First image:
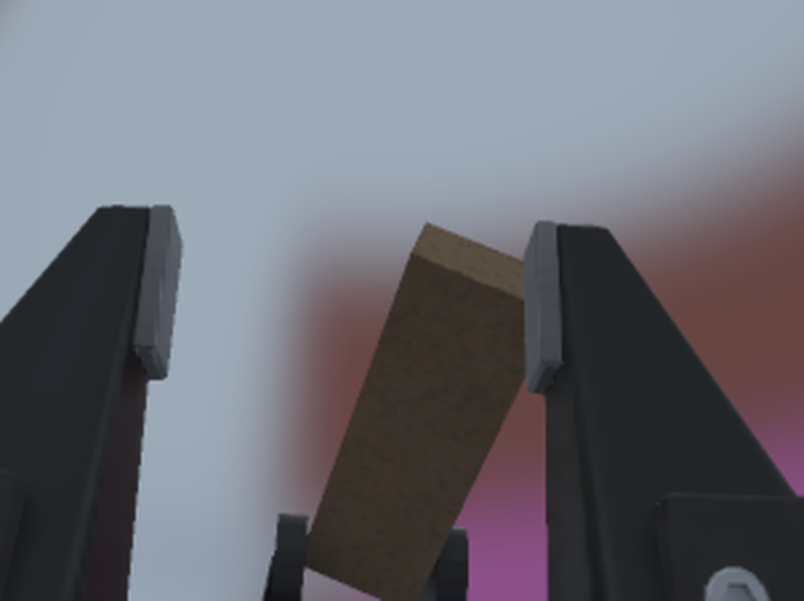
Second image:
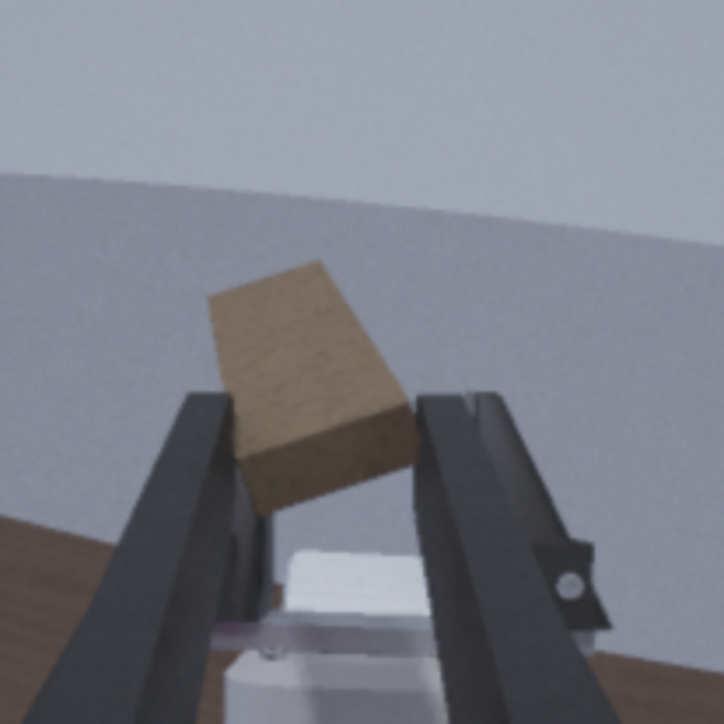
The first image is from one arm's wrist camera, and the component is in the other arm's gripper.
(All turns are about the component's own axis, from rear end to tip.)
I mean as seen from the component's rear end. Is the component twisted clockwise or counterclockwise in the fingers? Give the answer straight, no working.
counterclockwise
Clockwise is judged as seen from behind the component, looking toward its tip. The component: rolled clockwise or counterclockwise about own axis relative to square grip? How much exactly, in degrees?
17° counterclockwise
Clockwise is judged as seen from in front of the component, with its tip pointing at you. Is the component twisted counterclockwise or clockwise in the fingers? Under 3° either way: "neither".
clockwise
